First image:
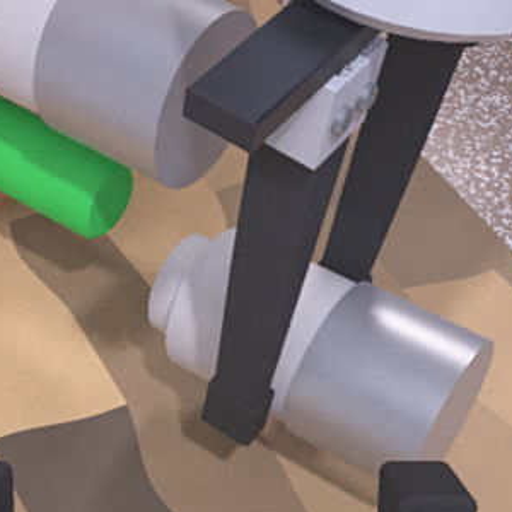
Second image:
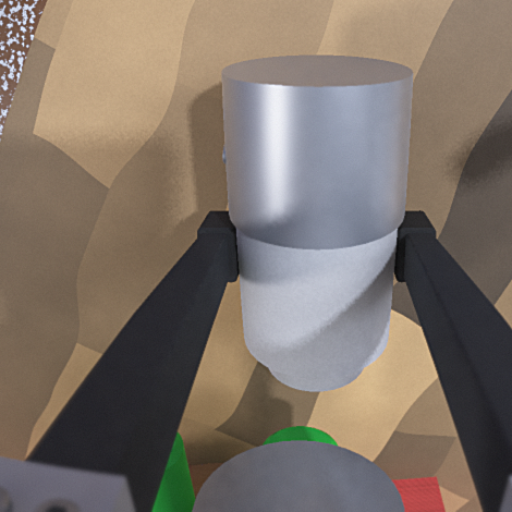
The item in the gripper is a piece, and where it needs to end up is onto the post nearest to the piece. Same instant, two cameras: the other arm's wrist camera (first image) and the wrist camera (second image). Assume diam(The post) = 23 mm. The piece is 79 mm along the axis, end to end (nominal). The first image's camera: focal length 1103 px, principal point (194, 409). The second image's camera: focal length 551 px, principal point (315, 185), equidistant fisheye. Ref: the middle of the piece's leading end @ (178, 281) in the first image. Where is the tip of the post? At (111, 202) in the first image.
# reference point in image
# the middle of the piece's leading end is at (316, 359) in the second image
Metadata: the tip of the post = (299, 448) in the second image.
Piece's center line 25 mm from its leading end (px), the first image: (258, 322)
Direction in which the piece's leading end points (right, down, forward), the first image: [-0.82, -0.45, 0.35]
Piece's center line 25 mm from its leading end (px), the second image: (316, 283)
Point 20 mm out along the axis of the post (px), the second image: (298, 397)
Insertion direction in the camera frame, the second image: [0.00, 0.94, 0.33]
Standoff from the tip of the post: 25 mm
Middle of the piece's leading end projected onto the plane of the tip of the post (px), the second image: (315, 424)
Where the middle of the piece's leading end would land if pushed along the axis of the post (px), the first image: (101, 239)
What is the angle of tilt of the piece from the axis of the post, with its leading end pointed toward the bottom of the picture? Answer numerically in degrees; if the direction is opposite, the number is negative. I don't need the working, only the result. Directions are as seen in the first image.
+1
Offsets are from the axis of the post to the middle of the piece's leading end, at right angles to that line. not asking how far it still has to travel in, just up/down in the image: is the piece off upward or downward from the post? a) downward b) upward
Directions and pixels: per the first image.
a
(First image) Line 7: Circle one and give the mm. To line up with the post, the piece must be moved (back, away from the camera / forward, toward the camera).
Forward, toward the camera, 5 mm
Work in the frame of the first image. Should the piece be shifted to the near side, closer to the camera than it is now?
Yes
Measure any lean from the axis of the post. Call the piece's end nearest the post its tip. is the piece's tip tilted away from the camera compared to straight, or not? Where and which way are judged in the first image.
yes
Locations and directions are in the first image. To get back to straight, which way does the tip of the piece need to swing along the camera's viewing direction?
Toward the camera
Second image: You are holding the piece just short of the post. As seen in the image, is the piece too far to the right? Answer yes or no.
Yes
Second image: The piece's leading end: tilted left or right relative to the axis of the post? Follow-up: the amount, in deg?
0°
